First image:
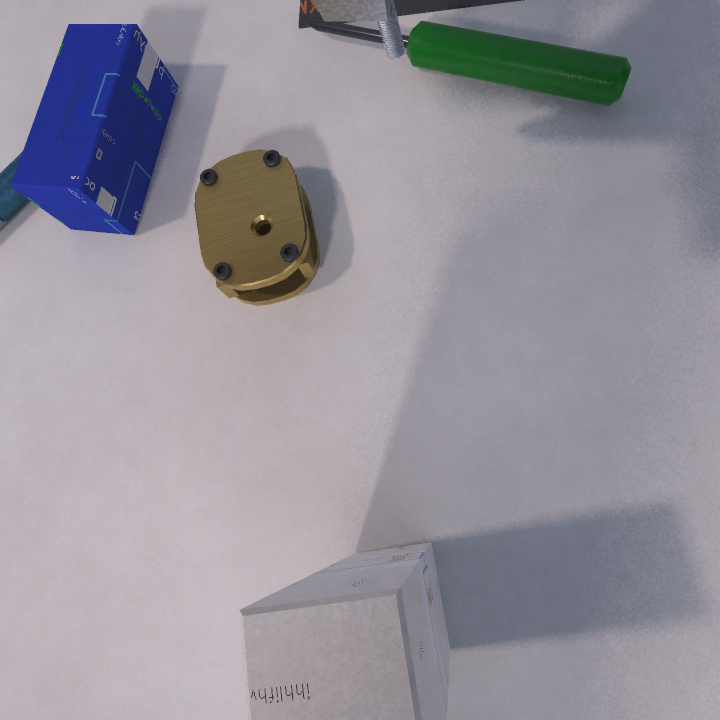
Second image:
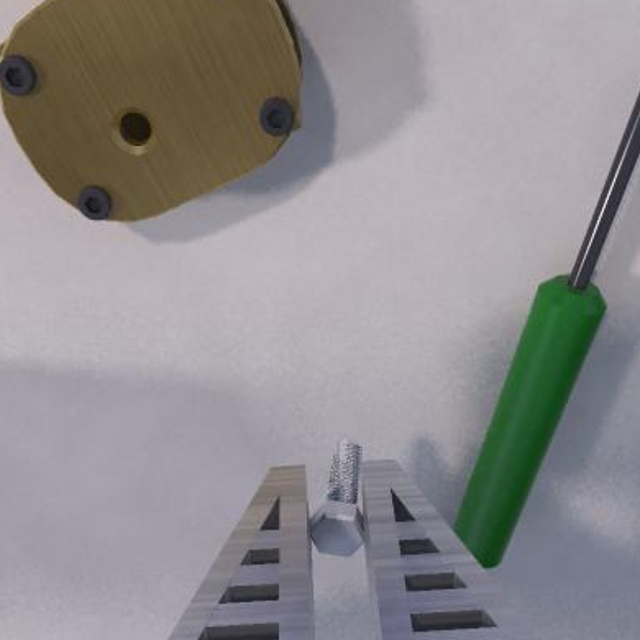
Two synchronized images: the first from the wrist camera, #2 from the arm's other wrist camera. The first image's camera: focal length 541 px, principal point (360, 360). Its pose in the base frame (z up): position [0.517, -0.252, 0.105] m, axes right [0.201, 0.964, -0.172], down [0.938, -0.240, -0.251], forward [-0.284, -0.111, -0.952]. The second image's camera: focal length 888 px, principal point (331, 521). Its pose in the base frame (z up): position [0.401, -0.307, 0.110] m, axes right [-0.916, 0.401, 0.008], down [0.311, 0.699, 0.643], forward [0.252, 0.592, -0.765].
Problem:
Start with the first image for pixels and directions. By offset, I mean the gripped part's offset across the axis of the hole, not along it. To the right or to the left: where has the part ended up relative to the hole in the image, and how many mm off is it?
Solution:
To the right, 43.4 mm

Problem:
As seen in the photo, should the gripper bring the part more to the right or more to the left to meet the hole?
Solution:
It should bring it more to the left.

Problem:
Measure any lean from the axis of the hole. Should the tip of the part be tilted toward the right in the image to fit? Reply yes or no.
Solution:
no

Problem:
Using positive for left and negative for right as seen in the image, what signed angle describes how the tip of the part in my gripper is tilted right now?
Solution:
-6°

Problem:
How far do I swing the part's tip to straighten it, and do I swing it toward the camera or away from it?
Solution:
3°, toward the camera

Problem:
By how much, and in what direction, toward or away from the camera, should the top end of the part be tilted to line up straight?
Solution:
3° away from the camera

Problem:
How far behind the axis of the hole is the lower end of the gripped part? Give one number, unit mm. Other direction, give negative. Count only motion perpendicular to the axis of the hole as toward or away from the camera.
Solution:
+7.6

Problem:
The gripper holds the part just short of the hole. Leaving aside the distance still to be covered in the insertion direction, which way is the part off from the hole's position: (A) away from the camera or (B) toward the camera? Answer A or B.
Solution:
A
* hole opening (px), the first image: (261, 225)
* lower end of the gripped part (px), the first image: (395, 52)
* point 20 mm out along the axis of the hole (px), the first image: (231, 182)
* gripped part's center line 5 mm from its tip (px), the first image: (391, 34)
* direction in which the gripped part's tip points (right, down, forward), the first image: [0.25, 0.17, 0.95]
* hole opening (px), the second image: (134, 131)
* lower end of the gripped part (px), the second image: (348, 451)
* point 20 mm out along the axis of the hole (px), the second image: (106, 183)
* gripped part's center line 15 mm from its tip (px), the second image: (339, 516)
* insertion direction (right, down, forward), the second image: [-0.01, -0.64, 0.77]
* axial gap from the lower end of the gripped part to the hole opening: 28.2 mm
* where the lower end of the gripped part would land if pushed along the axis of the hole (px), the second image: (344, 348)
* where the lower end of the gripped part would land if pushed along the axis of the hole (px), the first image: (407, 138)

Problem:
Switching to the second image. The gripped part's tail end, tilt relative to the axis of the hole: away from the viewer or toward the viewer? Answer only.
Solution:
toward
